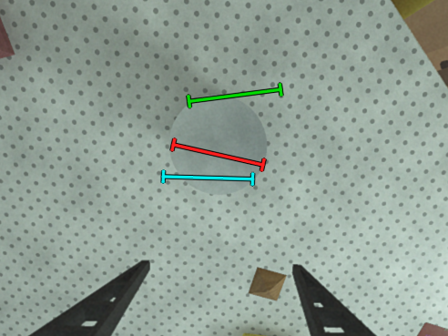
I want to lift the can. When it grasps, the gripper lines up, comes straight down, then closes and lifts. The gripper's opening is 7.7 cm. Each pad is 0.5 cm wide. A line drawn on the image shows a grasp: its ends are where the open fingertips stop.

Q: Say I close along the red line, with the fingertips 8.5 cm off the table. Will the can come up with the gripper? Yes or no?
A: Yes
